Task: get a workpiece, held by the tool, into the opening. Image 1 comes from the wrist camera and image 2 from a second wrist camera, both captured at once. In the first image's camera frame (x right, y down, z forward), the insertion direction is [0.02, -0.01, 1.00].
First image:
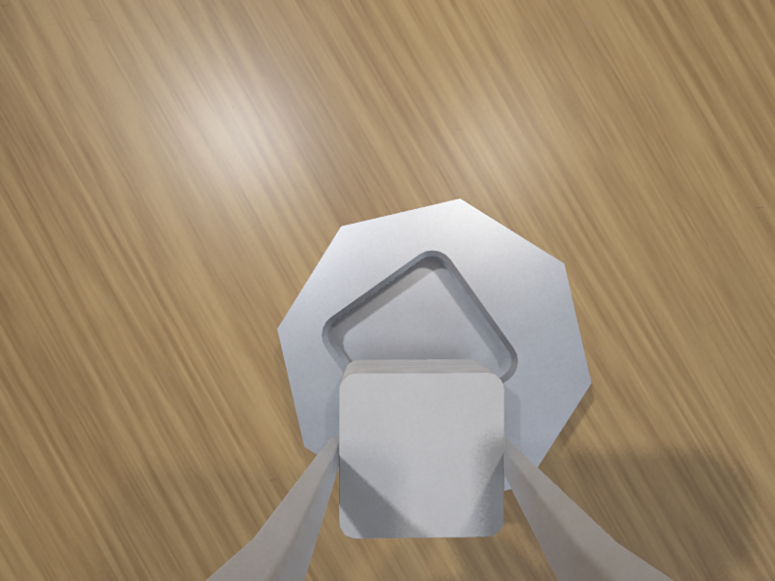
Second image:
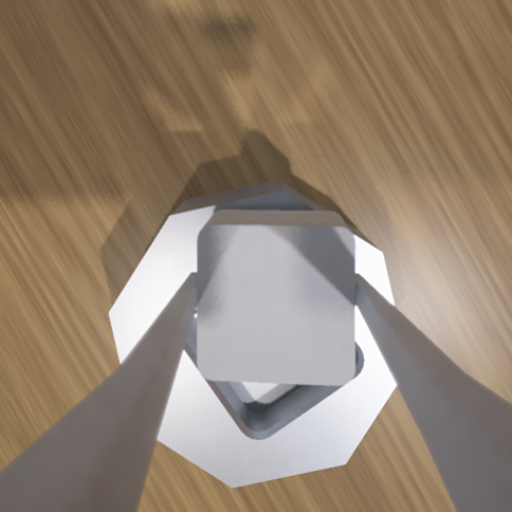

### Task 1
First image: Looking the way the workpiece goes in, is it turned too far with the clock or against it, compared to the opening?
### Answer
With it
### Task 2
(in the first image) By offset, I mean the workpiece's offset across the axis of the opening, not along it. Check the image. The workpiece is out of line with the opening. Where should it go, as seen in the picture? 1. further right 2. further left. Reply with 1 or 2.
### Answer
1
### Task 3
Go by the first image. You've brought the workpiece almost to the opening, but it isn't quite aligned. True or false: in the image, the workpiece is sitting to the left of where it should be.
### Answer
True
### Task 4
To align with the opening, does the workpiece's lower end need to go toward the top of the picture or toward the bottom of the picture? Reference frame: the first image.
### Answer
Up
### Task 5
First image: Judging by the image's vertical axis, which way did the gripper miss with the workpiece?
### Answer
Down
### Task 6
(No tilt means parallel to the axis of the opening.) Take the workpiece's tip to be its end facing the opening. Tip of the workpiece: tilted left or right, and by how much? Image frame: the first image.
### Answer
Left by 3°
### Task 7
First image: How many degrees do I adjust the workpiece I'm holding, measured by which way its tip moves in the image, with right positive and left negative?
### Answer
3°
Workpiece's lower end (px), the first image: (414, 428)
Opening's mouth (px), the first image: (419, 348)
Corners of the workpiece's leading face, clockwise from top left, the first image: (344, 359), (483, 359), (483, 497), (344, 499)
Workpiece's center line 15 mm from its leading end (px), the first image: (419, 445)
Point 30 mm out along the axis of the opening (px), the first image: (424, 363)
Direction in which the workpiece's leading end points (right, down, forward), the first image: [-0.03, -0.01, 1.00]
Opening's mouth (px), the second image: (270, 347)
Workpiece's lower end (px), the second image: (276, 276)
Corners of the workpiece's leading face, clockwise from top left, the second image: (209, 209), (343, 210), (343, 345), (209, 341)
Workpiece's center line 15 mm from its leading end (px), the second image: (275, 293)
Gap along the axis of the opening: 4 mm
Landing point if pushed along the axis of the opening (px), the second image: (275, 273)
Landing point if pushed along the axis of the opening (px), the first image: (414, 425)
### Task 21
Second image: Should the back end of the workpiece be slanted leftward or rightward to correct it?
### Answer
It should be slanted rightward.
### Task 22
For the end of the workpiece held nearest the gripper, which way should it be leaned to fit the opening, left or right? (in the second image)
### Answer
right
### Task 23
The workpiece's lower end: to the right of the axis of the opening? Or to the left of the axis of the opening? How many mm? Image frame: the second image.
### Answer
4 mm right
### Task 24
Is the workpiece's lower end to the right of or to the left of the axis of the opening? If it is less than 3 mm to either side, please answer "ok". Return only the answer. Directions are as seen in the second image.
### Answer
Right
